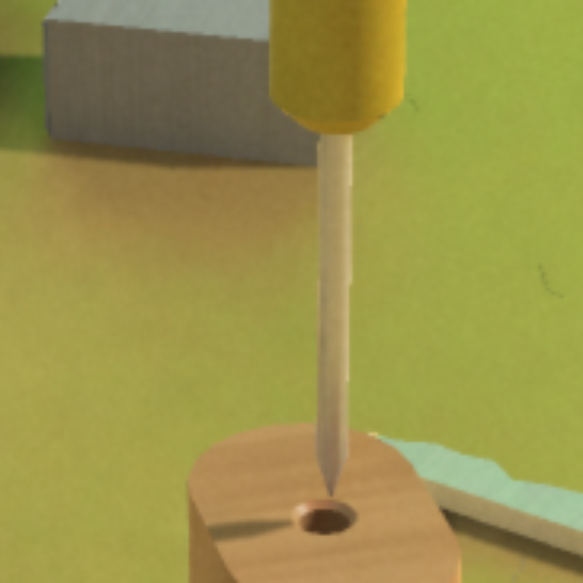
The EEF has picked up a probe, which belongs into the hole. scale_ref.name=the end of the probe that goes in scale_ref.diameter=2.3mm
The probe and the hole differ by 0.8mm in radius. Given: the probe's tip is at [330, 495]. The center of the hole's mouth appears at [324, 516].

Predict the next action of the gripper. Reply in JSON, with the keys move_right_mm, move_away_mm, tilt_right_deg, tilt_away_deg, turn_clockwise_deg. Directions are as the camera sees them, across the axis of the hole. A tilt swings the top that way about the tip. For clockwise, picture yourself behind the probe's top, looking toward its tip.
{"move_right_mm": -0.5, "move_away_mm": 0.1, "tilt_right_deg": 0, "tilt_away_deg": 0, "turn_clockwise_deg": 0}
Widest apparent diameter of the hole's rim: 51 px
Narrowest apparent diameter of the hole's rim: 27 px
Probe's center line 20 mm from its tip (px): [334, 261]
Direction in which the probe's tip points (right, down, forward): [0.00, 0.88, 0.47]
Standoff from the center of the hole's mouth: 2.0 mm
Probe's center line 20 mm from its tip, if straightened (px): [334, 261]
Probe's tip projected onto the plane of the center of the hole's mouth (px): [330, 517]
